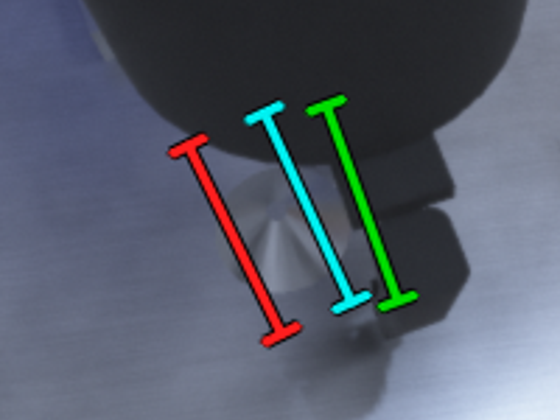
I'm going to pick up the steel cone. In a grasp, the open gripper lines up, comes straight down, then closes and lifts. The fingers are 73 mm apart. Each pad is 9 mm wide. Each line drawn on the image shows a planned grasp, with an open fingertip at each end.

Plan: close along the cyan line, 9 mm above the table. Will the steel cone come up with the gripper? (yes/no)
no
